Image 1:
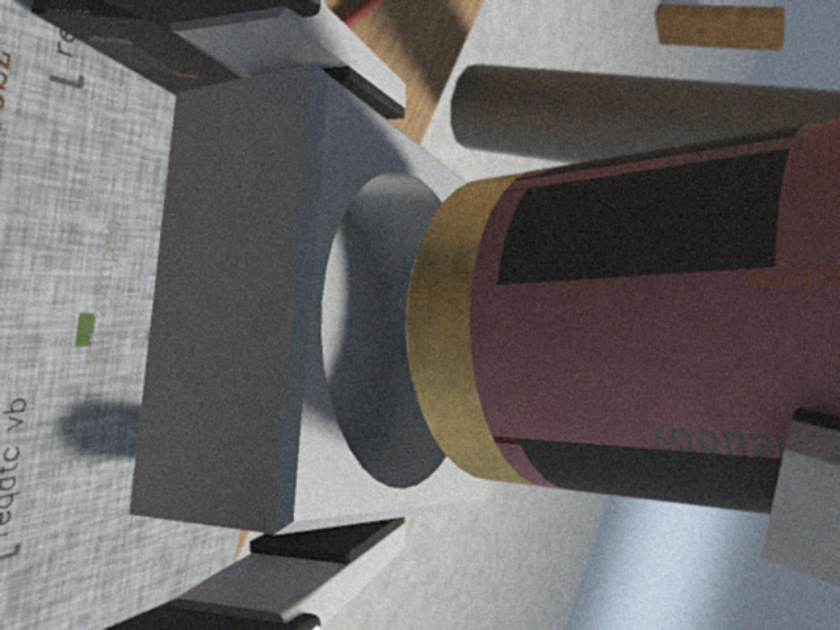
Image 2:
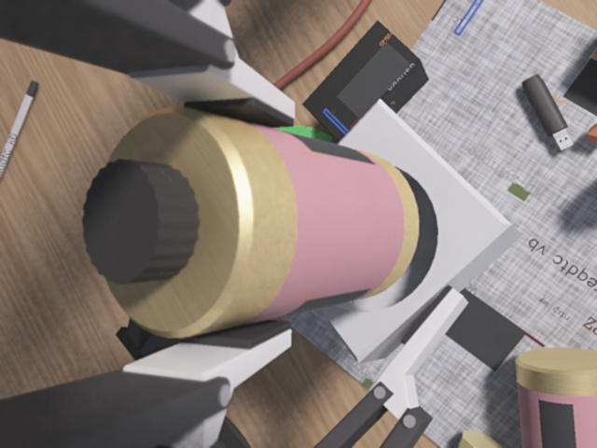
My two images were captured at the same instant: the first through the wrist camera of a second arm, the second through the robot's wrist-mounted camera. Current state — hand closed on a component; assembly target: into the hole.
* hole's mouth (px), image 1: [412, 329]
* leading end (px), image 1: [492, 328]
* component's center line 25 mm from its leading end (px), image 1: [611, 326]
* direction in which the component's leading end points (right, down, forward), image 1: [-0.79, 0.03, 0.61]
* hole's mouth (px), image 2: [362, 235]
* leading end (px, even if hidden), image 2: [351, 225]
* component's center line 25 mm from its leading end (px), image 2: [316, 224]
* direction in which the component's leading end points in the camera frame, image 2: [0.58, 0.01, 0.81]
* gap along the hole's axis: 16 mm
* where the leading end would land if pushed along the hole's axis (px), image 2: [367, 230]
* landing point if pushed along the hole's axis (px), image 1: [418, 330]
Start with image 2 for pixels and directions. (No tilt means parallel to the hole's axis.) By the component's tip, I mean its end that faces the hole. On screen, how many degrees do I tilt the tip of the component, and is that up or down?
9°, down
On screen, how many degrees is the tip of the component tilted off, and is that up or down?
9°, up
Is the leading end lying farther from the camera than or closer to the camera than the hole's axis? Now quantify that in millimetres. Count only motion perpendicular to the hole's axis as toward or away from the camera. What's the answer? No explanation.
1 mm closer
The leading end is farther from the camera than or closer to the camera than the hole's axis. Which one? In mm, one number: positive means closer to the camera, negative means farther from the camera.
1
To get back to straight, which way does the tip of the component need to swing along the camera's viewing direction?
Away from the camera
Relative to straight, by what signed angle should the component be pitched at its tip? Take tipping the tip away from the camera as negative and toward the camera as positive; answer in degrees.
-3°
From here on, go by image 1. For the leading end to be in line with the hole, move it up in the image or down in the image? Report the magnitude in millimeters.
0 mm
